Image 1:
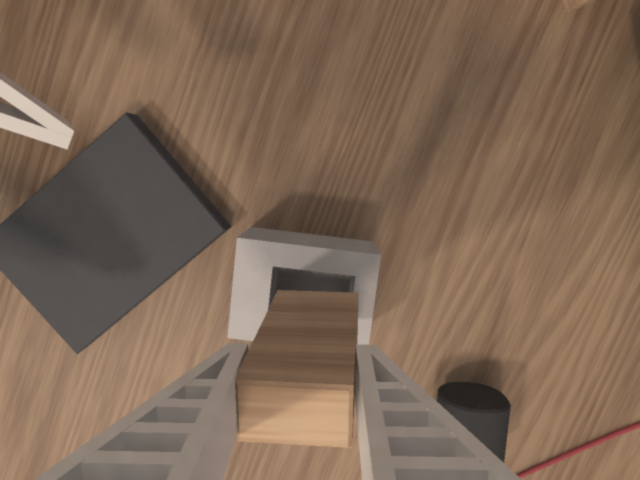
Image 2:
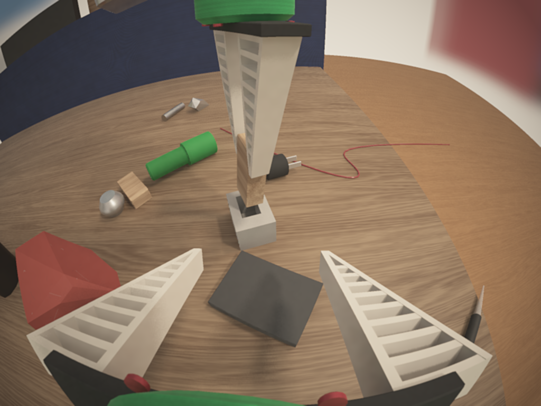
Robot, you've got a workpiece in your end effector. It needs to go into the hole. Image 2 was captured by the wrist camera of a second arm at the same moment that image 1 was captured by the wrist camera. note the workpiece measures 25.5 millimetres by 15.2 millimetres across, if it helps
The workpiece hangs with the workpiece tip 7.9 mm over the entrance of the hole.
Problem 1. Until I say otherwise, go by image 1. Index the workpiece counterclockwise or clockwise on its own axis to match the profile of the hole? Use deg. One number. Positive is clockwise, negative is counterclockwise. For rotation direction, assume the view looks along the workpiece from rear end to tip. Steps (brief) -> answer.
Across its tip, its midline runs from (281, 311) to (355, 314)
Matched to the hole, that would run from (281, 307) to (355, 318)
So it's rolled about 6° counterclockwise
Final answer: 6

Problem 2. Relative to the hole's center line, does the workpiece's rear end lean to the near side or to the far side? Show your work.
If it were straight, the workpiece would be seen about 16° from end-on
It's seen about 23° from end-on
Its rear end leans 23 - 16 = 7° to the far side, so its tip points to the near side
Final answer: Far side

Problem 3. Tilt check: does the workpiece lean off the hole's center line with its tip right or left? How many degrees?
Right, 3°

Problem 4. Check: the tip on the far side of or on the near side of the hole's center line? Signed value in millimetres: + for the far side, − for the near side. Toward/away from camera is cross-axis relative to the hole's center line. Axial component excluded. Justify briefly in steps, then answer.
Image 1: tip at (318, 312), hole at (311, 296)
Image 2: tip at (249, 195), hole at (247, 204)
Let g be the gap along the axis, d the offset away from image 1's camera, and s the offset to the right in image 1
s ≈ 2.9 mm
In image 1 it looks 4.8 mm out along the axis: 0.25 g + 0.97 d - 0.03 s = 4.8
In image 2 it looks 7.8 mm out along the axis: 0.69 g + 0.1 d + 0.72 s = 7.8
Solving: g = 7.8 mm, d = 3.0 mm
Final answer: 3.0

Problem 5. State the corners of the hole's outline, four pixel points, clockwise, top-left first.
(272, 266), (355, 276), (349, 326), (267, 316)

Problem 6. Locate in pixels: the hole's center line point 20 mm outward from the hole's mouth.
(308, 313)

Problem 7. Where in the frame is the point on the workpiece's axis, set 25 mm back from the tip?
(309, 347)

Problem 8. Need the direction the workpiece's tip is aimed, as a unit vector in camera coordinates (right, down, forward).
[0.09, -0.25, 0.96]

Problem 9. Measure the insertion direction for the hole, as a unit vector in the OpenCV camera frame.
[0.02, -0.15, 0.99]

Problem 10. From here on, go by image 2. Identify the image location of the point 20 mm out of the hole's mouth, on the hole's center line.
(245, 188)

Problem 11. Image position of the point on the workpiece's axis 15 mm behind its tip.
(250, 183)

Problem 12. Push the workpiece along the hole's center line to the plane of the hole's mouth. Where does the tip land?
(250, 201)

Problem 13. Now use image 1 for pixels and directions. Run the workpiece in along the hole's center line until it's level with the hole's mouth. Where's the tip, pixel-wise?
(318, 306)
